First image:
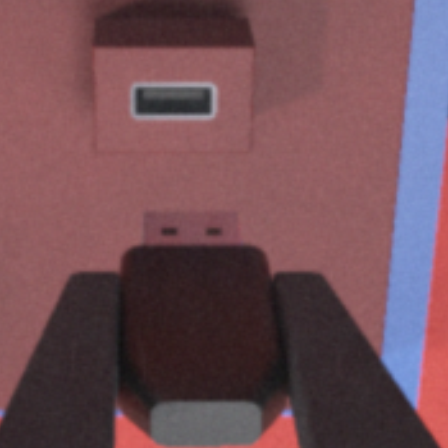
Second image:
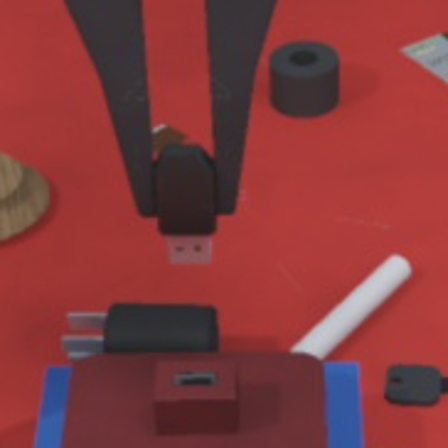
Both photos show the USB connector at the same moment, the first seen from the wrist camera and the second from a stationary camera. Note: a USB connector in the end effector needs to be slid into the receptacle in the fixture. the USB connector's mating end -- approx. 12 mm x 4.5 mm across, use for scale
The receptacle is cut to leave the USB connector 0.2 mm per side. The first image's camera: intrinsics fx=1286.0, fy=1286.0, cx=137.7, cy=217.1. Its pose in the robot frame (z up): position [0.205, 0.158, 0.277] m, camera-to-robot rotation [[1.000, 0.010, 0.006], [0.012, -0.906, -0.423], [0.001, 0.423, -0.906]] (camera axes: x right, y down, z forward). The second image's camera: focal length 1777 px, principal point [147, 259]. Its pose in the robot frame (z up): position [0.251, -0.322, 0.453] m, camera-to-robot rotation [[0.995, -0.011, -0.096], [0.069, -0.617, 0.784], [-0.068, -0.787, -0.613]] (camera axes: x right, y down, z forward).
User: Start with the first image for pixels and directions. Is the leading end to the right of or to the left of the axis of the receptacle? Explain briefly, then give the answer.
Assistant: Leading end at [189, 226], receptacle at [173, 101]
Gap along the axis ≈ 47.3 mm
Pushed straight in, it lands at [178, 97]
Its miss has a component of 5.3 px to the right
Scale that way ≈ 6.33 px/mm
Offset = 5.3 / 6.33 = 0.8 mm
Answer: right

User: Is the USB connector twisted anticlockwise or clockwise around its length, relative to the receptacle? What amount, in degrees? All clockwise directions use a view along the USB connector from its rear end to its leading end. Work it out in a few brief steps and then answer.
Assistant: Across its leading end, its midline runs from [141, 226] to [237, 226]
Matched to the receptacle, that would run from [141, 226] to [237, 226]
So it's rolled about 0°
Answer: 0 degrees

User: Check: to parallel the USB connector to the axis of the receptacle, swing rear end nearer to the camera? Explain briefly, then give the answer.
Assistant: If it were straight, the USB connector would be seen about 25° from end-on
It's seen about 28° from end-on
Its rear end leans 28 - 25 = 3° further from the camera, so its leading end points nearer to the camera
Answer: yes
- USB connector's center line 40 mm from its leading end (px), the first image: [205, 420]
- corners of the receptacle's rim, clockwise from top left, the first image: [134, 86], [212, 86], [212, 115], [134, 115]
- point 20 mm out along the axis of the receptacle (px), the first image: [177, 148]
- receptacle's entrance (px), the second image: [195, 379]
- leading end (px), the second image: [190, 258]
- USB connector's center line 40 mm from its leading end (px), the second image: [182, 151]
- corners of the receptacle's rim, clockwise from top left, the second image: [176, 374], [215, 373], [215, 383], [175, 384]
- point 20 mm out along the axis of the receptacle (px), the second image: [192, 330]
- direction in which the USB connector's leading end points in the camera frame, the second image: [0.07, 0.76, 0.65]
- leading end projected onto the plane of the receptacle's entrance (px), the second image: [198, 377]
